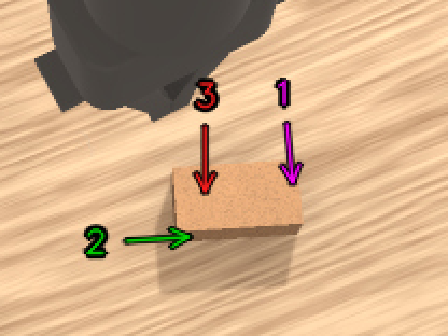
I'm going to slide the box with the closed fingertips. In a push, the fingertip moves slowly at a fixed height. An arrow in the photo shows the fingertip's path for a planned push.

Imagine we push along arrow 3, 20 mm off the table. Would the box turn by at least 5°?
Yes.
